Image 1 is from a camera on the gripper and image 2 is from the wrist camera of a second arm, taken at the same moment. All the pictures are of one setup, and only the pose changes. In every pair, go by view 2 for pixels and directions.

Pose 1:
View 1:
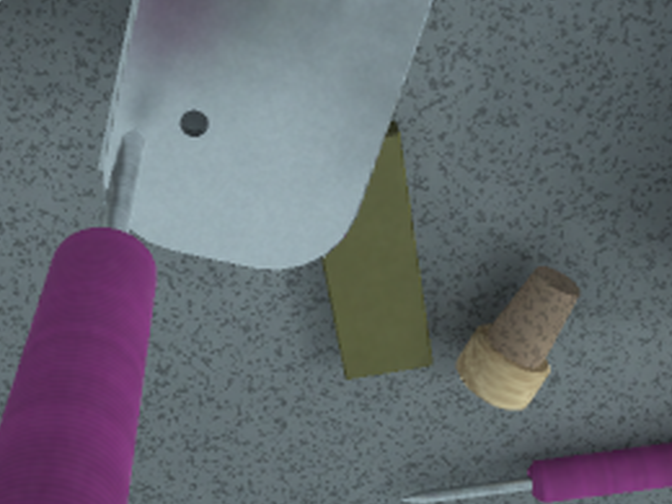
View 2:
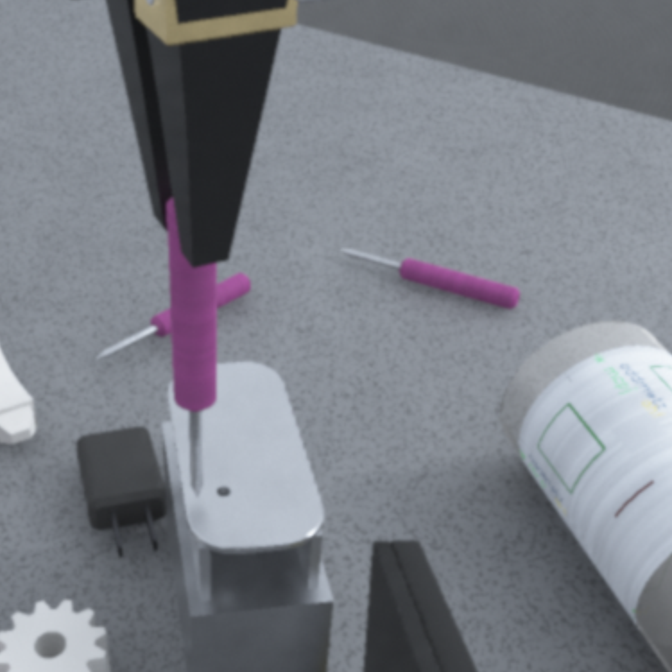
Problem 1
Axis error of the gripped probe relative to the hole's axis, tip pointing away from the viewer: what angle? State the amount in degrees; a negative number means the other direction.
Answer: +1
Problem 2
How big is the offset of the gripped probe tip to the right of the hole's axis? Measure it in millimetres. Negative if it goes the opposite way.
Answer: -7.4
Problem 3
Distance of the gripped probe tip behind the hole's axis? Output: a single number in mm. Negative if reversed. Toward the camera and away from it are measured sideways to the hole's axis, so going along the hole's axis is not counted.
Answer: -3.1

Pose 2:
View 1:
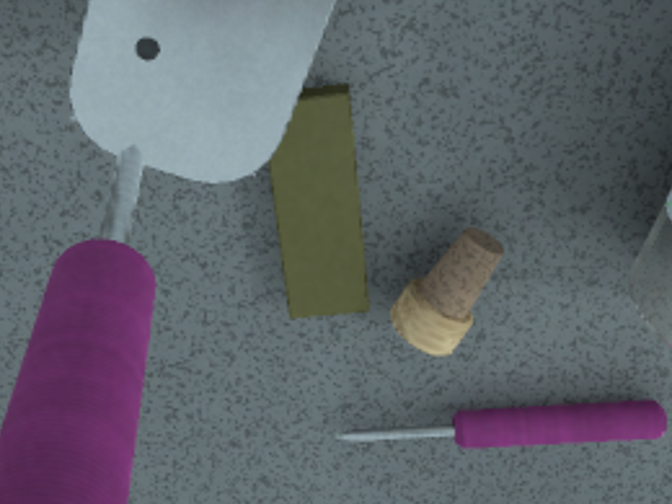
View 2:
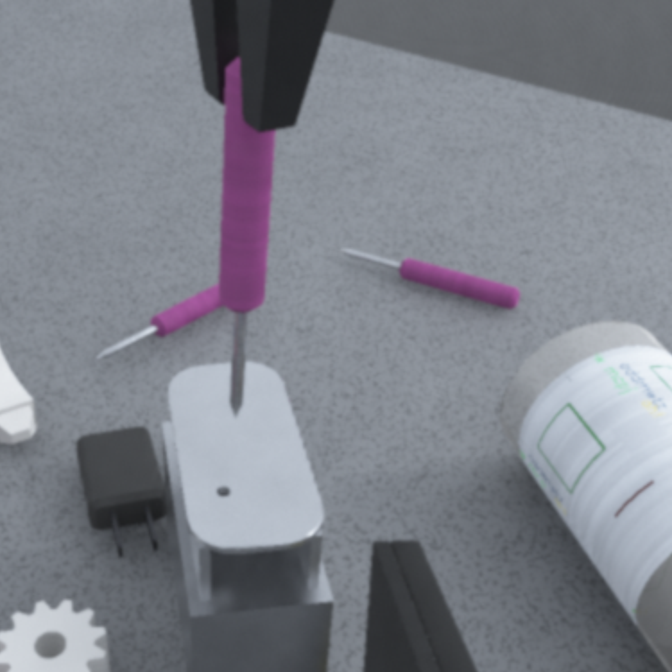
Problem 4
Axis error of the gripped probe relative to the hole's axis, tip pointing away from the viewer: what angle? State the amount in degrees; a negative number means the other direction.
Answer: -2
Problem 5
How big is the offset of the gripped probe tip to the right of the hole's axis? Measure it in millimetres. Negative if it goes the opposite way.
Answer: +3.2
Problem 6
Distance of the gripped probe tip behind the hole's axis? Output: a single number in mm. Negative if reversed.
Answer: -2.7
